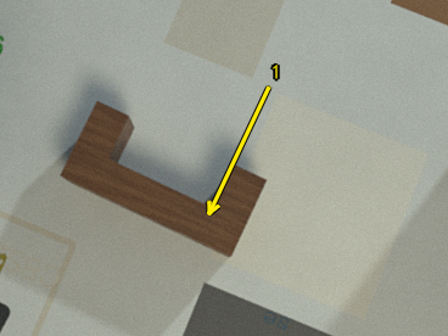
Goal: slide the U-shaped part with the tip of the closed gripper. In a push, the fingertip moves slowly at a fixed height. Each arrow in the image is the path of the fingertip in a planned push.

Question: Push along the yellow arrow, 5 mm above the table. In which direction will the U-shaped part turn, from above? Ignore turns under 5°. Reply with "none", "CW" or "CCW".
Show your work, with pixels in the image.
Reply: The push goes from [268, 87] to [209, 213].
In the image, it goes mostly down.
The center of mass is at [160, 190].
The push's line passes right of the center of mass.
Pushing down, right of the center of mass, turns it clockwise.
Answer: CW
